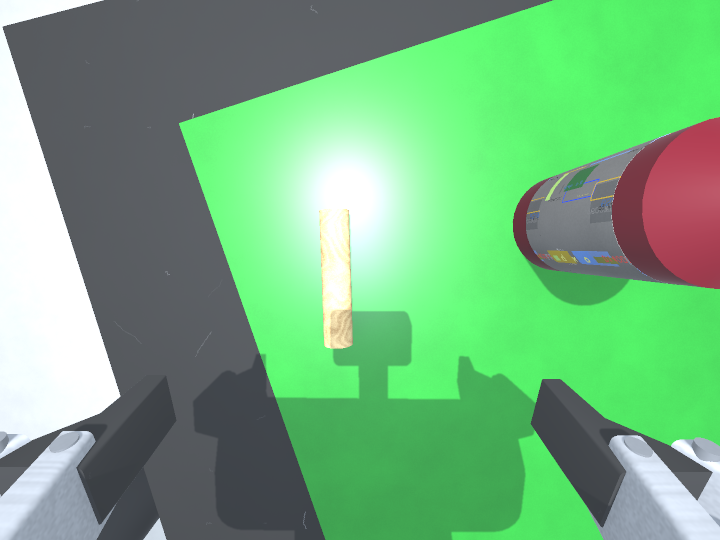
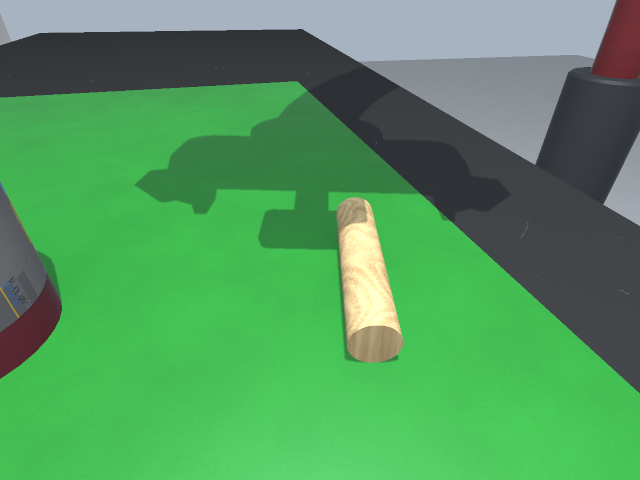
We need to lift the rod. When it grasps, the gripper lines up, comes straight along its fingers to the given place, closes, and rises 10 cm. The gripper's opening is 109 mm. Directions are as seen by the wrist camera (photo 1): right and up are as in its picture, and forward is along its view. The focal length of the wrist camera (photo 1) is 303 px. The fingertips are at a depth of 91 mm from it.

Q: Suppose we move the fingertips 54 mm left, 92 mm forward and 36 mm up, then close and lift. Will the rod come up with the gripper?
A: Yes
